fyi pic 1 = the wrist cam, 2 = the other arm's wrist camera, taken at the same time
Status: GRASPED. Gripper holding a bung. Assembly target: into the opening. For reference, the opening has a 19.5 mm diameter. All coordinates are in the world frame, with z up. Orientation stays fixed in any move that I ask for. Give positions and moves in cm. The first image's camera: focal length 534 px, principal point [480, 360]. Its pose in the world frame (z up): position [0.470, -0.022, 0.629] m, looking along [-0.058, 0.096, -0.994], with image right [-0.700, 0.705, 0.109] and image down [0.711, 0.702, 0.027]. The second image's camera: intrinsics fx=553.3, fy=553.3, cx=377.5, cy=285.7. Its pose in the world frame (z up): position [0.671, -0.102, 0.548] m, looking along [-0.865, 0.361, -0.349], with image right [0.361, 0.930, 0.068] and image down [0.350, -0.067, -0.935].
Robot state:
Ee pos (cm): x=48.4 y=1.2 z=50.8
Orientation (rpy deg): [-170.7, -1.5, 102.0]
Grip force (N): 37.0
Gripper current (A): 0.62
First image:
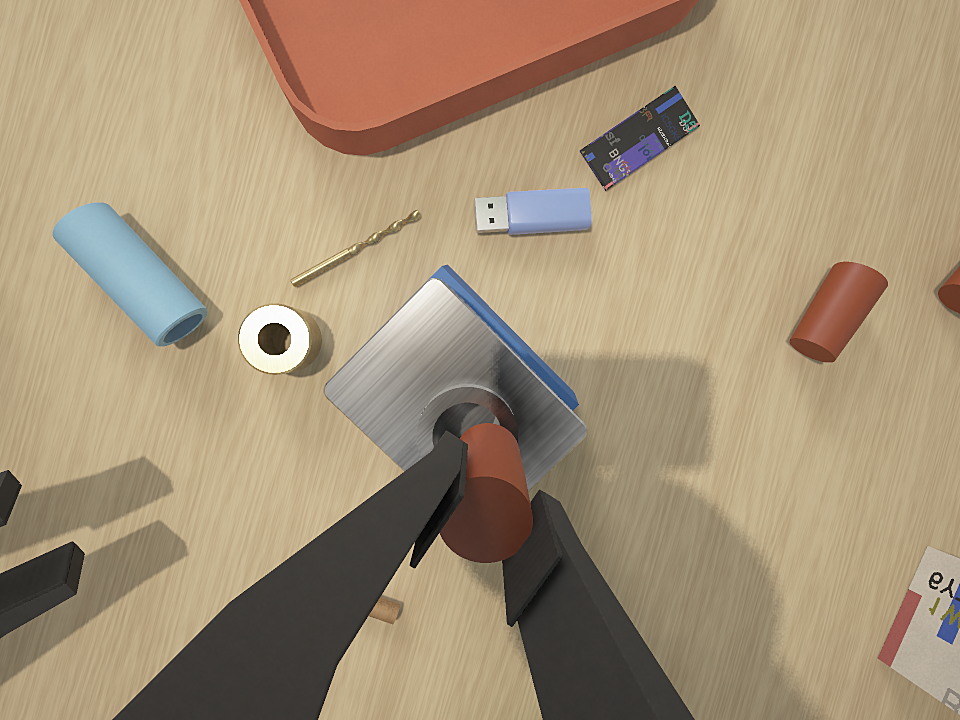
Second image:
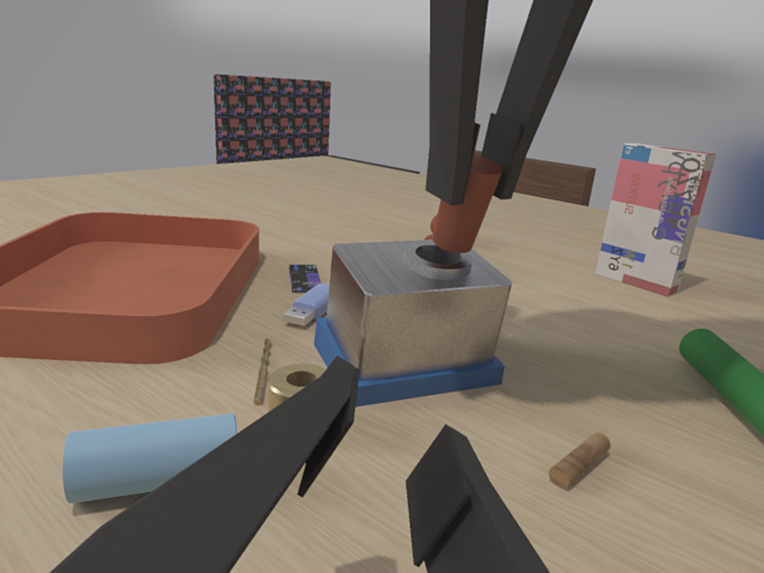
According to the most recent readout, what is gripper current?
0.62 A
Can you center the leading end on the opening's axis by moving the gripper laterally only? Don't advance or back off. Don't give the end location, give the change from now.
x=0.2 y=-0.6 z=0.0
